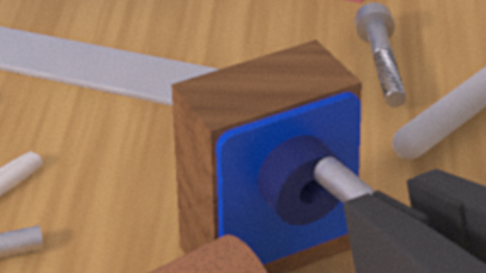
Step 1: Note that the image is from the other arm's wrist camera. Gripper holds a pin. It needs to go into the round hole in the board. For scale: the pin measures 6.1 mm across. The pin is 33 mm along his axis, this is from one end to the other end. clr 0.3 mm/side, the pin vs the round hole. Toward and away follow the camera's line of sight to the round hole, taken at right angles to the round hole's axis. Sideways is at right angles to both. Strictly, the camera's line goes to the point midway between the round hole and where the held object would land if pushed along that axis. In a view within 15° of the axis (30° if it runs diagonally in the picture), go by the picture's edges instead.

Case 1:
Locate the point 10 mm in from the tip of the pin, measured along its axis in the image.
[355, 193]
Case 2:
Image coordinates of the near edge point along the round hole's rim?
[305, 184]
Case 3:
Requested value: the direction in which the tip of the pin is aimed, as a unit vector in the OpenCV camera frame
[-0.46, -0.32, 0.83]
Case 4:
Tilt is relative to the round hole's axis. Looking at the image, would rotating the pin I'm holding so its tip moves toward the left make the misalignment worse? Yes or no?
Yes
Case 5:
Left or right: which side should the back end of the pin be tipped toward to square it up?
Left
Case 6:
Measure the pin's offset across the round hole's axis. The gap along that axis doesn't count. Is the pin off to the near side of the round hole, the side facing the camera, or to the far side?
near
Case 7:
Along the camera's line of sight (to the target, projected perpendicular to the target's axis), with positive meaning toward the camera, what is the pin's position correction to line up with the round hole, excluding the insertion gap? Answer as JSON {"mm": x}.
{"mm": -4.8}
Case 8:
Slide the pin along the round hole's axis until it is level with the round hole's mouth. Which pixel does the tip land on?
[320, 164]
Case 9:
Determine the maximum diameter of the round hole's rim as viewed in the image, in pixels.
30 px
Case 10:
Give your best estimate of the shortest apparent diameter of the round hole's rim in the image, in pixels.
20 px
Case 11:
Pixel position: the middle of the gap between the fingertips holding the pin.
[400, 234]
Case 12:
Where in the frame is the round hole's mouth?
[312, 191]
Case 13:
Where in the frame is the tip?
[326, 169]
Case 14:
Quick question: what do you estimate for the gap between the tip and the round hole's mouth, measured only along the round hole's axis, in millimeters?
2.2 mm
